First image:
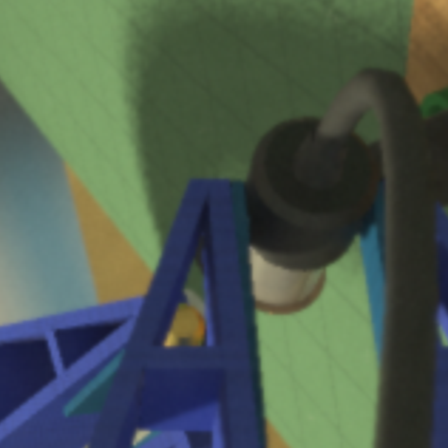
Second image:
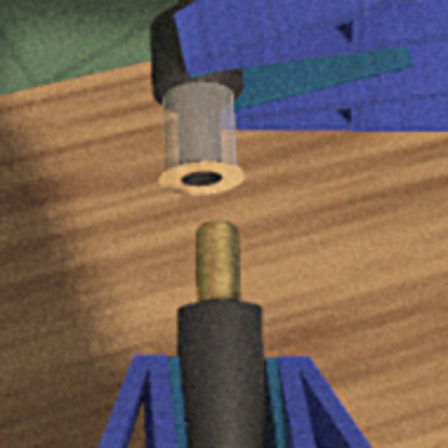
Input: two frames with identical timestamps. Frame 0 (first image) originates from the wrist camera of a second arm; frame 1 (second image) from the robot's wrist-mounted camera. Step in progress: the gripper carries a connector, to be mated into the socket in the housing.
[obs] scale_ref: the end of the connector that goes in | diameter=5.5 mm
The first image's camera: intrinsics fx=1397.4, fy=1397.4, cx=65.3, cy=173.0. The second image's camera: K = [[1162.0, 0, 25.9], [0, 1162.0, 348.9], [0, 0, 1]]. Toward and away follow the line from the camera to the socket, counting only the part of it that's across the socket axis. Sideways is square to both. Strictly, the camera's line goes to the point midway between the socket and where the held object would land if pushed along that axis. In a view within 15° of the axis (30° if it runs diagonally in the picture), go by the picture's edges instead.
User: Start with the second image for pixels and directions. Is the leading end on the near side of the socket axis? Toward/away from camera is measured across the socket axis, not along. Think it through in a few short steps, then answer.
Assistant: The second image: leading end at (217,224), socket at (201,178)
The first image: leading end at (182,322), socket at (275,267)
Let g be the gap along the axis, d the offset away from the second image's camera, and s the offset to the right in the second image
s ≈ 1.8 mm
In the second image it looks 5.8 mm out along the axis: 0.92 g + 0.38 d = 5.8
In the first image it looks -7.7 mm across the axis (right is positive): 0.87 d + 0.49 s = -7.7
Solving: g = 10.4 mm, d = -9.9 mm
=> yes
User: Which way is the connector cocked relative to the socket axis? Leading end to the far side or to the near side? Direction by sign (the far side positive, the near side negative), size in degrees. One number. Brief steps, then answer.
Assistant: Leading end at (217,224)
20 mm back along its center line: (220,381)
If it were straight, that would be at (224,379)
The difference has a component of 1.9 px to the far side
At about 1.78 px/mm, that's 1.9 / 1.78 = 1.1 mm
Its tail end leans asin(1.1 / 20) = 3° that way, so its leading end points to the near side
=> -3
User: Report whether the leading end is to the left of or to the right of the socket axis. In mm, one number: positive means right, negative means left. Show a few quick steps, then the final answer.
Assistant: Leading end at (217,224), socket at (201,178)
Gap along the axis ≈ 10.3 mm
Pushed straight in, it lands at (213,148)
Its miss has a component of 13.4 px right
Scale that way ≈ 7.68 px/mm
Offset = 13.4 / 7.68 = 1.7 mm
=> +1.7
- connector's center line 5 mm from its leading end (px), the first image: (179,336)
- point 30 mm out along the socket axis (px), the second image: (211,394)
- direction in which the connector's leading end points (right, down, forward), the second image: [0.01, -0.98, 0.19]
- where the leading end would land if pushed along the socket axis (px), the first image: (192,287)
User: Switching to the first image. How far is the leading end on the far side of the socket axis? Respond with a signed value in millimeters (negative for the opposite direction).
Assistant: -5.9
